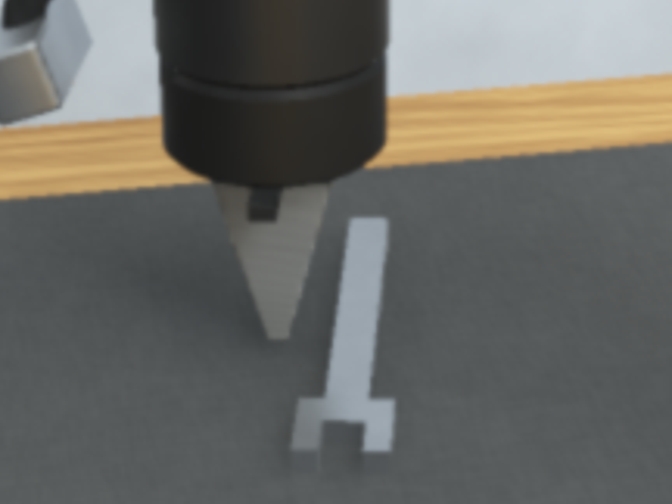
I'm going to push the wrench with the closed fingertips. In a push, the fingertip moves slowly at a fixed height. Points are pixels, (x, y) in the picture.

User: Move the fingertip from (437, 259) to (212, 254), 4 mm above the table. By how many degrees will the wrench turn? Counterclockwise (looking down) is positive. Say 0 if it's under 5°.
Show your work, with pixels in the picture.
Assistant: In the picture, it goes mostly left.
The center of mass is at (354, 344).
The push's line passes above the center of mass.
Pushing left, above the center of mass, turns it counterclockwise.
Answer: 35
